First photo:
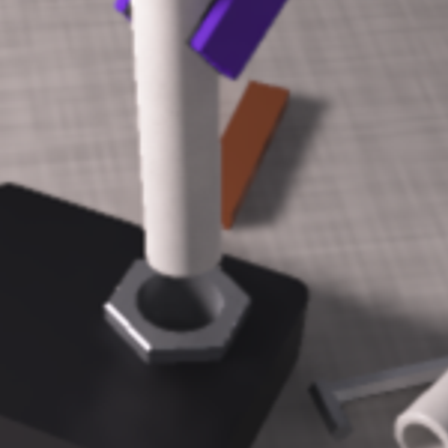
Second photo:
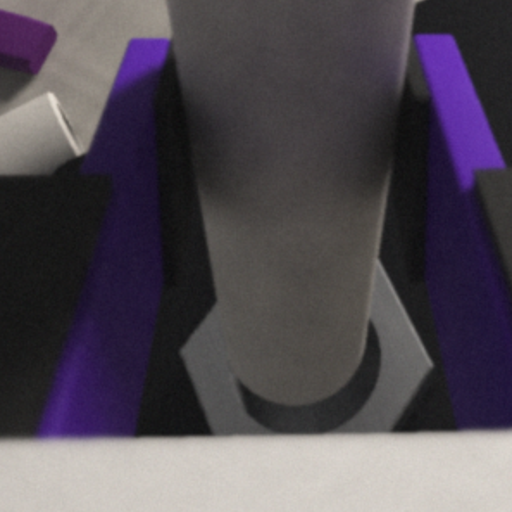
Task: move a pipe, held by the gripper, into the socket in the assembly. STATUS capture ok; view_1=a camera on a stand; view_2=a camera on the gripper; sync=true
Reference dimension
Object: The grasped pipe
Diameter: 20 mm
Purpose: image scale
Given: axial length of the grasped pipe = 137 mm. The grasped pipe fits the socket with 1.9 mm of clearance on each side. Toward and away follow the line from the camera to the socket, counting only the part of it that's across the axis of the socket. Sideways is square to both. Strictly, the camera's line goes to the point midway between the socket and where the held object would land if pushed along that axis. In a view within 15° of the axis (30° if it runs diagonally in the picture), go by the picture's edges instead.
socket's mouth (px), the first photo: [178, 300]
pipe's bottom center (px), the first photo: [184, 253]
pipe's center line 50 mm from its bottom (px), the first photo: [178, 91]
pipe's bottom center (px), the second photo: [295, 334]
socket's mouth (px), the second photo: [304, 358]
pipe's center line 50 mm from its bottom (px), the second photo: [293, 185]
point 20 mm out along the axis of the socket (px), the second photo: [285, 314]
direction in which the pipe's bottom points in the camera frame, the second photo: [-0.01, 0.51, 0.86]
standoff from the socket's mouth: 16.3 mm
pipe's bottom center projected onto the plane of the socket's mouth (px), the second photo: [309, 368]
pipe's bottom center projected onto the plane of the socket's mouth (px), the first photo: [181, 296]
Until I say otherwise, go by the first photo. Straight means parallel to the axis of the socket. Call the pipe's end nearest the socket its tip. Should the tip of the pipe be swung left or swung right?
It should be swung left.
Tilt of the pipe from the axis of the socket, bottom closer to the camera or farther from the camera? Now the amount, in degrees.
closer, 6 degrees
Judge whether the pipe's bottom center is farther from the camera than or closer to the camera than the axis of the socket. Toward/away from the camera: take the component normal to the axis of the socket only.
farther
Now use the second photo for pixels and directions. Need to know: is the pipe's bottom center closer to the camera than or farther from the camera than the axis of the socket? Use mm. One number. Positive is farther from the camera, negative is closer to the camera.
-1.9
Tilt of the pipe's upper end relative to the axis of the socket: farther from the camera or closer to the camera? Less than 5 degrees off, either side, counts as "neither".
neither
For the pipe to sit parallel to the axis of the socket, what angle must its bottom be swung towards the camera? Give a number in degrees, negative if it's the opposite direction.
3
